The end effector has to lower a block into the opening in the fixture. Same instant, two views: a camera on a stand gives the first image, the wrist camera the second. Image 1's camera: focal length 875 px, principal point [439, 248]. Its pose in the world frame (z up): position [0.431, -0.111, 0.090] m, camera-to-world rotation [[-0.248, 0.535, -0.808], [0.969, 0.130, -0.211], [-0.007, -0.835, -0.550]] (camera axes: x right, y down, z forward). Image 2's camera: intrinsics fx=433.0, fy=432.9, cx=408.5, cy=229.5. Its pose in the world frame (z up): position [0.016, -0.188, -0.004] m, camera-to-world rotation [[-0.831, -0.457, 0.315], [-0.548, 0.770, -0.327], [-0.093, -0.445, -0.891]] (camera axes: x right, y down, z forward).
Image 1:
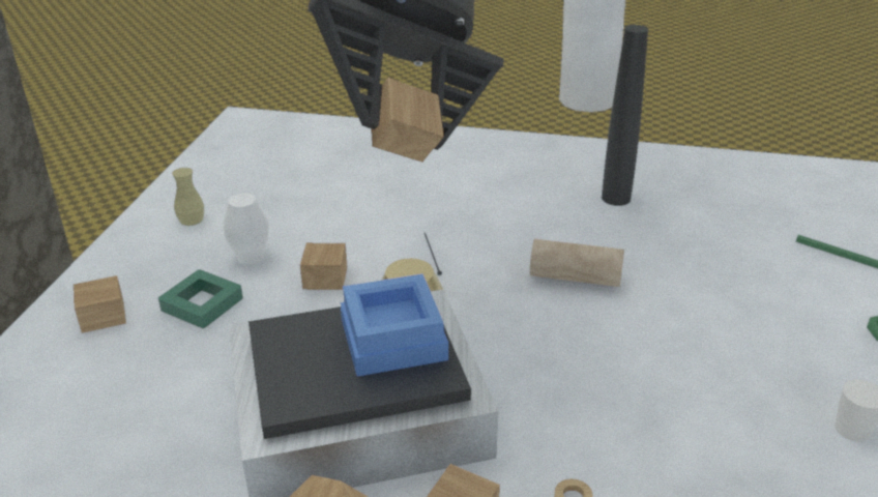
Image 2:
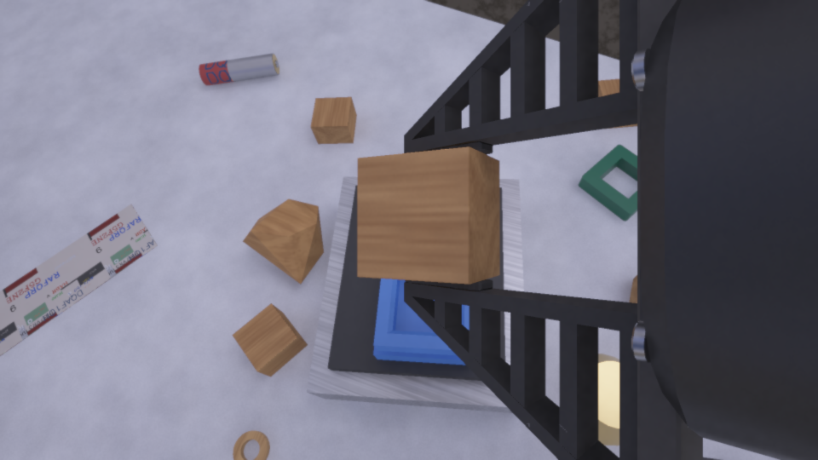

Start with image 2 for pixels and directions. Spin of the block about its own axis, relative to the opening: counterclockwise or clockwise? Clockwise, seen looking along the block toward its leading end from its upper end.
Clockwise
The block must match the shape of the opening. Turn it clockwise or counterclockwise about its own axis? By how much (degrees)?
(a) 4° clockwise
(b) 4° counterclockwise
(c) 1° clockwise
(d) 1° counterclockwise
b
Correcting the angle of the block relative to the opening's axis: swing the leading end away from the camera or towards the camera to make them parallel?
Towards
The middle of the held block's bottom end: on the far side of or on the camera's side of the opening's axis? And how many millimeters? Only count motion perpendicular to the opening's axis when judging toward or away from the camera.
Camera's side, 10 mm
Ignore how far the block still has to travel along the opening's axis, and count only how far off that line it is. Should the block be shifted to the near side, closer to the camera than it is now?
No
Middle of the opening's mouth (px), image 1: [391, 303]
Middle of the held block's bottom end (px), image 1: [395, 134]
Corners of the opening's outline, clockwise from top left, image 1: [358, 291], [412, 283], [425, 315], [369, 325]
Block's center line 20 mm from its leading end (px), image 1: [414, 108]
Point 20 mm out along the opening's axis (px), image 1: [390, 274]
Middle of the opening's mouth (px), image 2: [427, 298]
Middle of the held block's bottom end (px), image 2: [447, 218]
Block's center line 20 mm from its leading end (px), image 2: [411, 216]
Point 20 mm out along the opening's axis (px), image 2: [425, 284]
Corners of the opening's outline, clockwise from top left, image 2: [397, 266], [461, 268], [459, 333], [392, 329]
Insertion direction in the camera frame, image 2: [0.09, 0.44, 0.89]
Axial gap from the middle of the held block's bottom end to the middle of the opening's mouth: 98 mm
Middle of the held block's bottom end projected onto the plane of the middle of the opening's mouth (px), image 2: [450, 316]
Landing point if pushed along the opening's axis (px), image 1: [401, 289]
